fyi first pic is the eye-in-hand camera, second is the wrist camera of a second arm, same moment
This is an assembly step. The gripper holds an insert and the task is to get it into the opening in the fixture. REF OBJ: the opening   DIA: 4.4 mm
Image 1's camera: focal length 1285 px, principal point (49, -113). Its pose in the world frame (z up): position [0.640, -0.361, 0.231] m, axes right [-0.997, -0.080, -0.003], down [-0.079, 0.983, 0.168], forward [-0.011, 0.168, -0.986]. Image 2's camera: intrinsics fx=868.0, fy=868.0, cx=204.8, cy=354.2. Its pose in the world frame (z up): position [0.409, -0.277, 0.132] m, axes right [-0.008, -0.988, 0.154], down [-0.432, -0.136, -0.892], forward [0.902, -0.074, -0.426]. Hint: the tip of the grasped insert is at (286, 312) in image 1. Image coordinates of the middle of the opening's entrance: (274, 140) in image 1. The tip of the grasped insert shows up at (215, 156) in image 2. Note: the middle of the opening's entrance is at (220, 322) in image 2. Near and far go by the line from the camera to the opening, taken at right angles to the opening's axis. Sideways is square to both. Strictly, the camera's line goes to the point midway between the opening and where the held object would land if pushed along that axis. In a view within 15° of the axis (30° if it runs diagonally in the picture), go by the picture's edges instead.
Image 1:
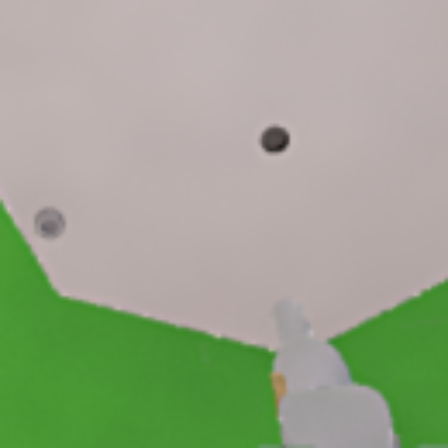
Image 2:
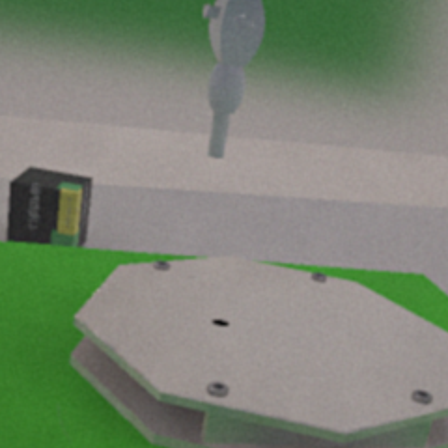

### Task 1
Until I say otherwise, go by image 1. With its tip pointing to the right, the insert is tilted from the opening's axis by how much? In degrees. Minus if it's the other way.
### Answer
0.0

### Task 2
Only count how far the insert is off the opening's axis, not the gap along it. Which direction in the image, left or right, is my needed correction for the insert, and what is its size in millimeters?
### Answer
Right, 7.3 mm

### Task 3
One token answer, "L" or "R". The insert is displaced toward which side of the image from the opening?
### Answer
L

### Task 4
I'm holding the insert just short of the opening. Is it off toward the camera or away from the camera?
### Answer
It's off away from the camera.

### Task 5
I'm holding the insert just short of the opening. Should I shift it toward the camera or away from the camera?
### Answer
I should shift it toward the camera.
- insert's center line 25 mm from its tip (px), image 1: (331, 435)
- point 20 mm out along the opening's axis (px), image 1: (300, 194)
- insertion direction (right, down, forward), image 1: [0.00, -0.17, 0.99]
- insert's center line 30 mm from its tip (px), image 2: (237, 16)
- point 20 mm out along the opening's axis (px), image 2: (234, 244)
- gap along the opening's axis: 38.5 mm
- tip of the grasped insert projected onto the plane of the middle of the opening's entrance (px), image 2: (190, 311)
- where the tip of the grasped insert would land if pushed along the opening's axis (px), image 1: (240, 184)

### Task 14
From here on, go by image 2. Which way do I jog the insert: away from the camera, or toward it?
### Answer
toward

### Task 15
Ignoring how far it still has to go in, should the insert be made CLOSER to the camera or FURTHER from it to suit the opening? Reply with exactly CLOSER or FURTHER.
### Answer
CLOSER
